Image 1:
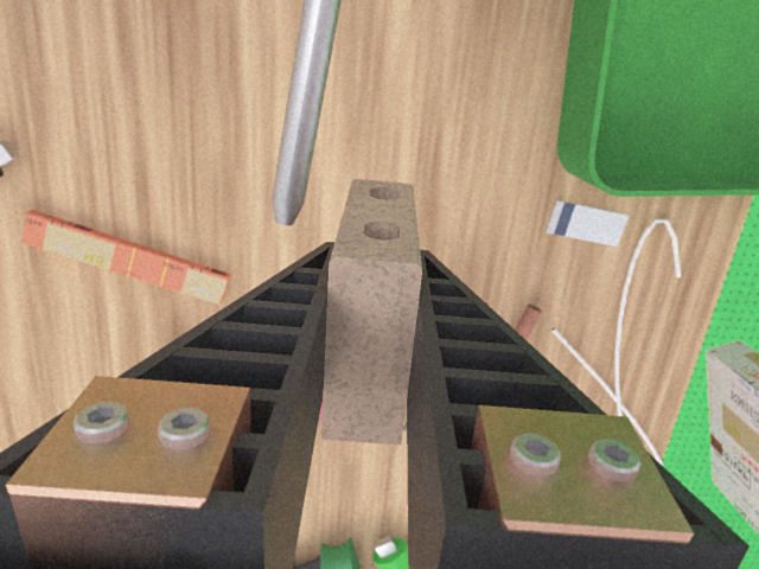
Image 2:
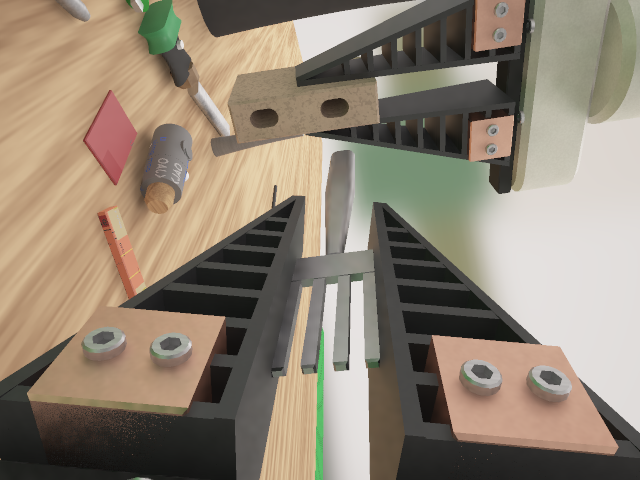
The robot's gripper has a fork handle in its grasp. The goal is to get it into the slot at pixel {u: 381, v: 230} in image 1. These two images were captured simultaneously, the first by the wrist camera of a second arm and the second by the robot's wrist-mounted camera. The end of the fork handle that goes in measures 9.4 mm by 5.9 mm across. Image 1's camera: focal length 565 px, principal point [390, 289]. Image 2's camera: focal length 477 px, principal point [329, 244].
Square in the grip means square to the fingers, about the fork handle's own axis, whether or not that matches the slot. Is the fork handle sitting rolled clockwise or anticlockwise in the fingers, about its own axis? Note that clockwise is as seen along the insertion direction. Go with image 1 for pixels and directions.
anticlockwise
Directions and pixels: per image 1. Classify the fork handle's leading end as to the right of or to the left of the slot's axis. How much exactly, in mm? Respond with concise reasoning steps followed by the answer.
Leading end at [284, 221], slot at [381, 230]
Gap along the axis ≈ 0.5 mm
Pushed straight in, it lands at [284, 223]
Its miss has a component of 97.4 px to the left
Scale that way ≈ 5.22 px/mm
Offset = 97.4 / 5.22 = 18.7 mm
So: left, 18.7 mm
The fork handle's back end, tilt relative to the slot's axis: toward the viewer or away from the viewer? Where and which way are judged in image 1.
away
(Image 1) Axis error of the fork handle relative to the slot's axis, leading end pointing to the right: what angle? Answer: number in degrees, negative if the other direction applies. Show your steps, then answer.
Leading end at [284, 221]
30 mm back along its center line: [313, 55]
If it were straight, that would be at [285, 51]
The difference has a component of 26.6 px to the right
At about 5.94 px/mm, that's 26.6 / 5.94 = 4.5 mm
Its back end leans asin(4.5 / 30) = 9° that way, so its leading end points to the left
So: -9
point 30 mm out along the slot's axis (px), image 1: [395, 64]
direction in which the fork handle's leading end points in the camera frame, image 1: [-0.23, 0.91, 0.33]
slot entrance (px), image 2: [334, 108]
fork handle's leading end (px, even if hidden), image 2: [343, 154]
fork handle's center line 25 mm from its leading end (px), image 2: [341, 176]
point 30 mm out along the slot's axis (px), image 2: [341, 139]
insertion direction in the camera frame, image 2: [-0.06, -0.57, 0.82]
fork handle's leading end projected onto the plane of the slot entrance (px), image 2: [343, 154]
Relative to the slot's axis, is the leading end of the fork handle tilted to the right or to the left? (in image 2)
right
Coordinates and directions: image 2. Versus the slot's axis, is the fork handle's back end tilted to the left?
yes
